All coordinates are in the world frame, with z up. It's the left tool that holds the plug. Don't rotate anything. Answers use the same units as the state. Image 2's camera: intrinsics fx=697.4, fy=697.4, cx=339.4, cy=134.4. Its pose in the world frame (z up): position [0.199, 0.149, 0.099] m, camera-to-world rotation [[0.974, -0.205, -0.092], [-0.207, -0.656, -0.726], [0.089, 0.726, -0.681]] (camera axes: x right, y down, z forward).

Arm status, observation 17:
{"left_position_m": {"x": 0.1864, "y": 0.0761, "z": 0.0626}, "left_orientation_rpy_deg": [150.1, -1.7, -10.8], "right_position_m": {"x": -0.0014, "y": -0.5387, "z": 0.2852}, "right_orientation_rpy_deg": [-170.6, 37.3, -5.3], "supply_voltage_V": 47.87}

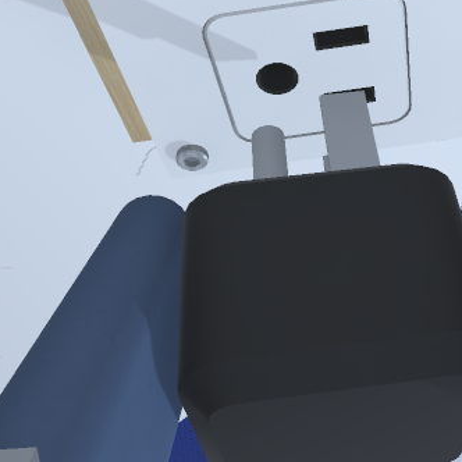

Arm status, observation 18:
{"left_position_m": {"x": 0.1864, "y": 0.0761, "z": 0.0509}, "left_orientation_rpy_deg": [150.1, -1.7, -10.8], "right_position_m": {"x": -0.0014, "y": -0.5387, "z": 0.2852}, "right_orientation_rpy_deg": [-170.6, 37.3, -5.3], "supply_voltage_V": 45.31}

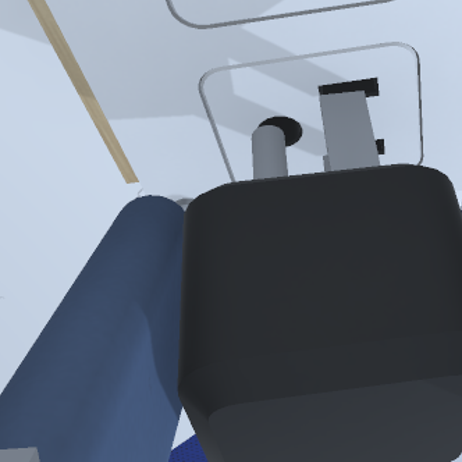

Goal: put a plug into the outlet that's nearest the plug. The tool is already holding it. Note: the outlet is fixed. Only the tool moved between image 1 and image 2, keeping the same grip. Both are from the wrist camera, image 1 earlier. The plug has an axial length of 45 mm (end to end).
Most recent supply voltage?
45.31 V

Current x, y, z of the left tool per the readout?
{"x": 0.1864, "y": 0.0761, "z": 0.0509}
